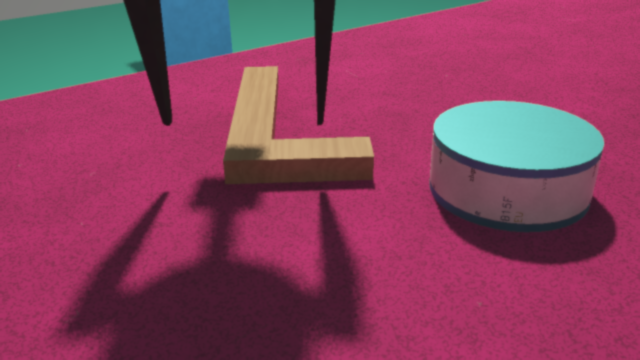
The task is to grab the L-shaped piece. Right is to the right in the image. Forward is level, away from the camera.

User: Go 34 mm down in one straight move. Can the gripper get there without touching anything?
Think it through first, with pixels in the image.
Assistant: Path of the gripper's tip: [244, 123] to [248, 176]
Height above the table: 32 mm to -1 mm
After 17 mm, a finger hits the L-shaped piece at [318, 148].
Answer: No.
